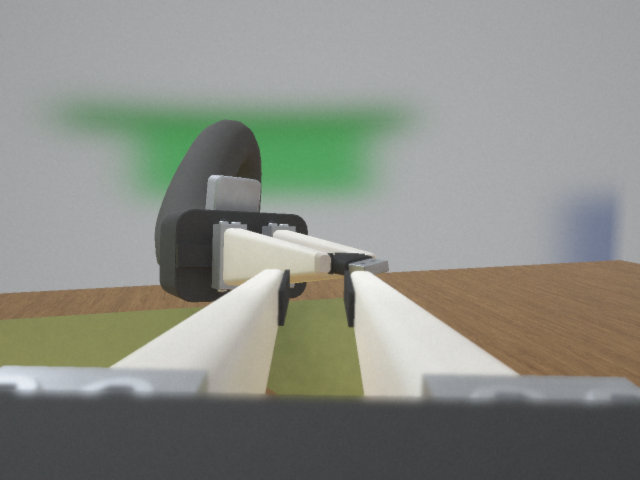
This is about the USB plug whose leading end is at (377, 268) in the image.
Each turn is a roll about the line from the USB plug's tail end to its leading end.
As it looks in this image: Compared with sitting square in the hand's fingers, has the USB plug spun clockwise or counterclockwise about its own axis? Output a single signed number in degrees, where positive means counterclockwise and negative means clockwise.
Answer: 11.5

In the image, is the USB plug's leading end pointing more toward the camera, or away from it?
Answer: Toward
